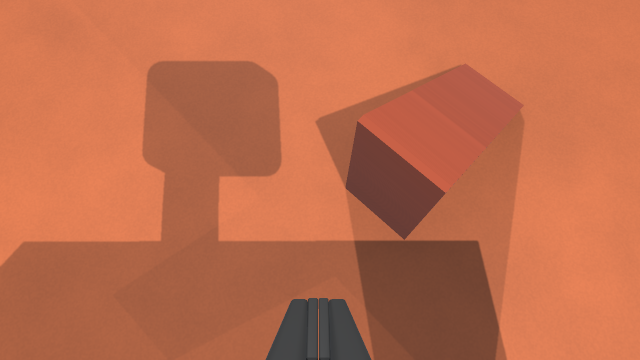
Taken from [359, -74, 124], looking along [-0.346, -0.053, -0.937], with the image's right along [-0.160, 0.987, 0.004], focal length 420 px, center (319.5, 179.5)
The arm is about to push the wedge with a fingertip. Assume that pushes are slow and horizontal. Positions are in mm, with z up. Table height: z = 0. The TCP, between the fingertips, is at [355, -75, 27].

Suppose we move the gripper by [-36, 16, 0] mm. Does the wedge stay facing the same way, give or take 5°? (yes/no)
yes
